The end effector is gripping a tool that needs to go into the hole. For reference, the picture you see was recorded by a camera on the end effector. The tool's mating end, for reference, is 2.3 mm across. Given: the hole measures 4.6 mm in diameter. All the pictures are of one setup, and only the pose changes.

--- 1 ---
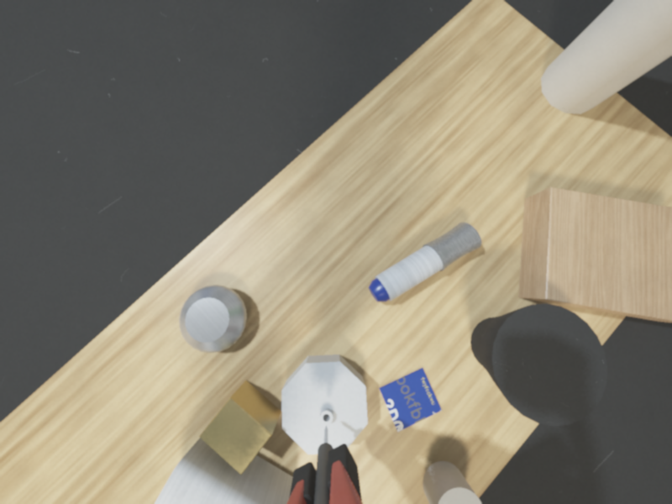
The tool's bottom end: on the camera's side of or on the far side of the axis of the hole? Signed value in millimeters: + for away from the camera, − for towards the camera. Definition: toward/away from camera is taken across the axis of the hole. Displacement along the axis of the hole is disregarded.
-0.2
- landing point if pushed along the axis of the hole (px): (326, 417)

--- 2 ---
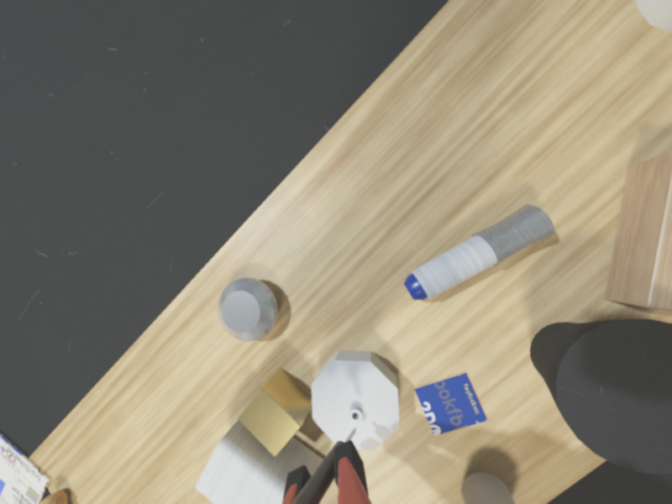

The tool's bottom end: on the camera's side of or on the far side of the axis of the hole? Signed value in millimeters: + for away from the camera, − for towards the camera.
0.5
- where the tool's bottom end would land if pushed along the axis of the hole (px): (358, 417)

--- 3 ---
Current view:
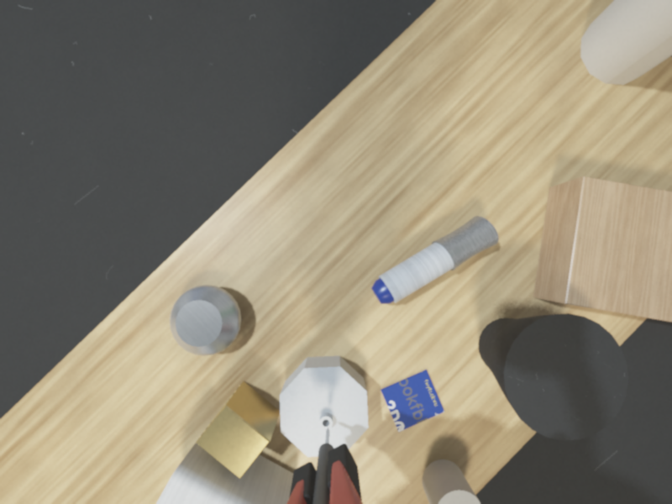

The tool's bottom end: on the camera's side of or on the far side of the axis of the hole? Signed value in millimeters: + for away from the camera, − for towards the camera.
-0.8
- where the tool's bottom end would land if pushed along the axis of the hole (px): (328, 421)

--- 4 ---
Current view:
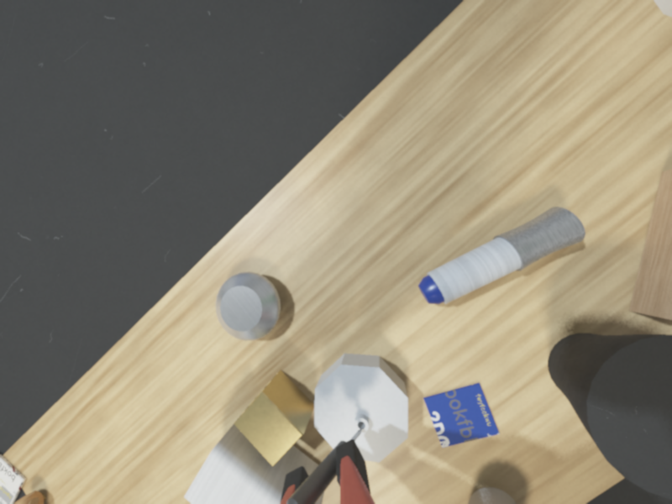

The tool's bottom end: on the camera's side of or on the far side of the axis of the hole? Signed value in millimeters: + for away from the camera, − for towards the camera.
1.7
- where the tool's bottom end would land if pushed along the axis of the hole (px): (362, 428)

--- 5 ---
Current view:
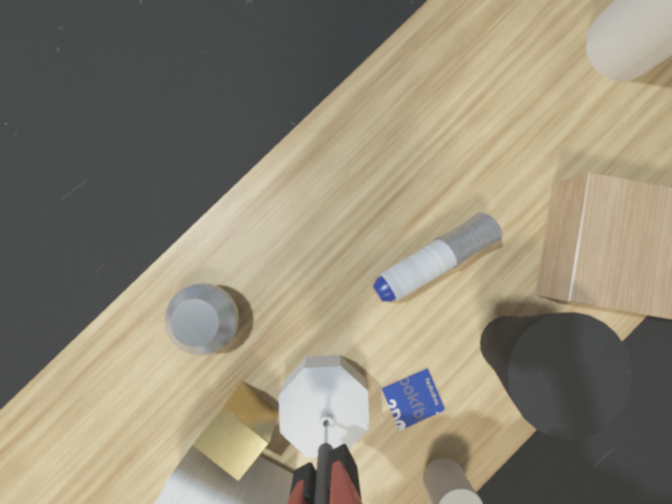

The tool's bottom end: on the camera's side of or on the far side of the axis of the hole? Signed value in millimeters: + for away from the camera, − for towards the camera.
0.0
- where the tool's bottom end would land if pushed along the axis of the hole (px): (326, 423)

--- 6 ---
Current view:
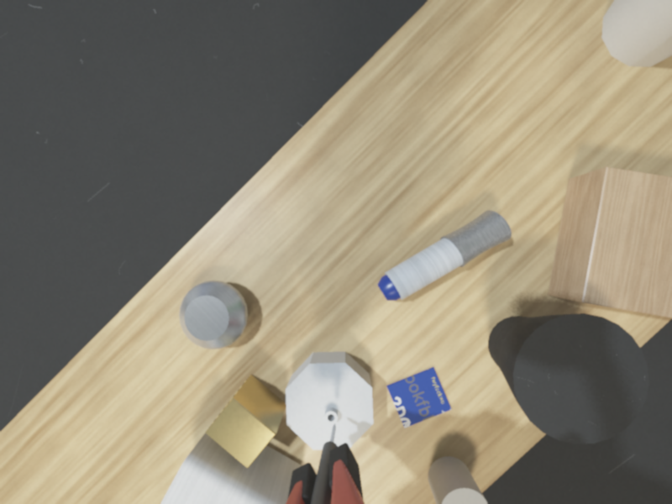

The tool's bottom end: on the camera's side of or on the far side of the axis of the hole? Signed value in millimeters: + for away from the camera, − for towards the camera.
-1.2
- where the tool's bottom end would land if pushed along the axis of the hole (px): (335, 416)
